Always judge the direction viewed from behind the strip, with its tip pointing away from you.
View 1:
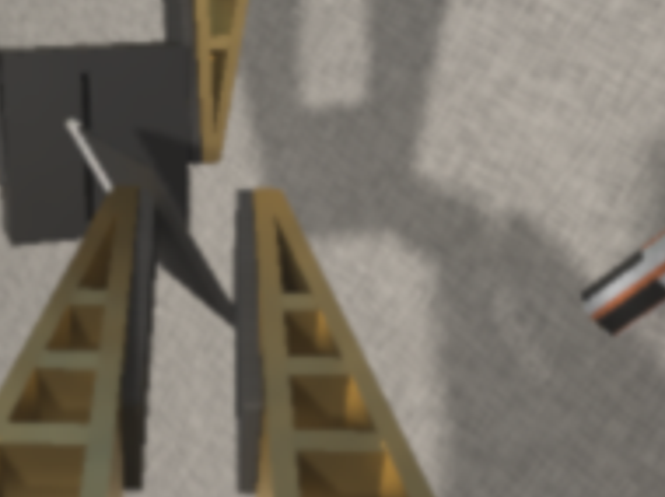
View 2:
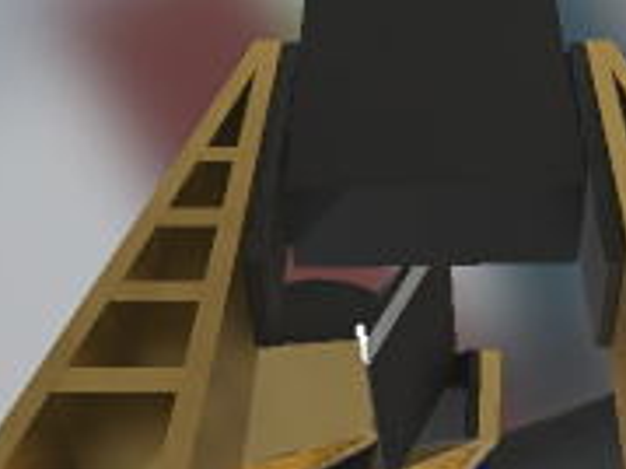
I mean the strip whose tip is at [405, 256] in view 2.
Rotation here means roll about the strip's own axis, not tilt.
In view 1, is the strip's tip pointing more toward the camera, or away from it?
Away

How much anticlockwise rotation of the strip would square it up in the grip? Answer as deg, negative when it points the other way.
-31
